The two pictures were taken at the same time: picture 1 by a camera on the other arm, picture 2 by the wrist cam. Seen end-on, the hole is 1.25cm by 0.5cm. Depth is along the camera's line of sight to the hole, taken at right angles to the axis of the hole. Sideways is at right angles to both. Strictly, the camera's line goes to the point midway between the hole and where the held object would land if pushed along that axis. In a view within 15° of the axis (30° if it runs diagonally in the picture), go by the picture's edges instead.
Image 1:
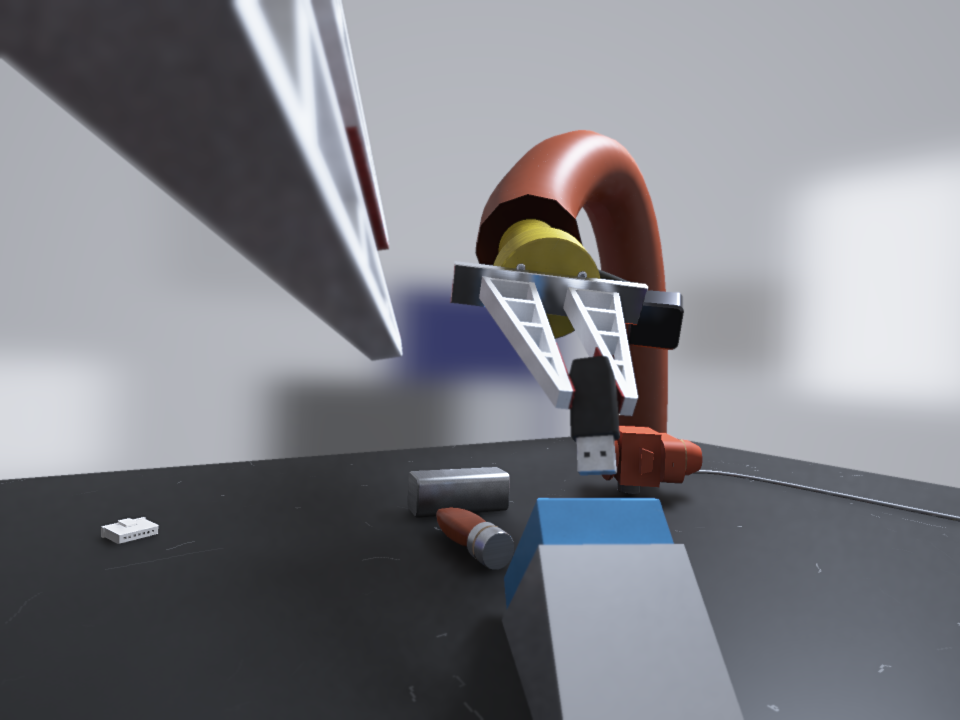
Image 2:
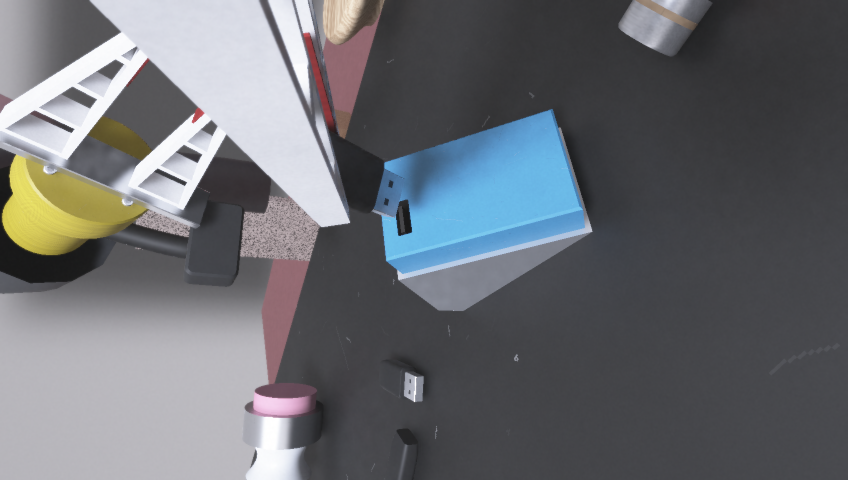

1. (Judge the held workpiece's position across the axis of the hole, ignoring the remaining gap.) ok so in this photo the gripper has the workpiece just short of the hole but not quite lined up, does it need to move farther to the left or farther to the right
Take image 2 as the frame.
farther to the left
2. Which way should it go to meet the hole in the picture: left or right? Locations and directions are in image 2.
Left
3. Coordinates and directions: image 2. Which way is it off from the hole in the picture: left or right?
Right
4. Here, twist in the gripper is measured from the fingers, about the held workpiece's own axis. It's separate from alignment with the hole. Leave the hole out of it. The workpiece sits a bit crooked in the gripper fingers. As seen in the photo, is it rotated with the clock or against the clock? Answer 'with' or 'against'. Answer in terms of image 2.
with
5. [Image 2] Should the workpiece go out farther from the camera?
Yes
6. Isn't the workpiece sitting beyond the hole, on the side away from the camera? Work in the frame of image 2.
No
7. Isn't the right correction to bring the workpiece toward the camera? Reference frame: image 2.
No
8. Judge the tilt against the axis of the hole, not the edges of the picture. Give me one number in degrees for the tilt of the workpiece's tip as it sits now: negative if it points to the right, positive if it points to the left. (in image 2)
-16°
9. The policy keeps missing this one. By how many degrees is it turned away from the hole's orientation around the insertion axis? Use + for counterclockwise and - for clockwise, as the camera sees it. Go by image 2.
-28°
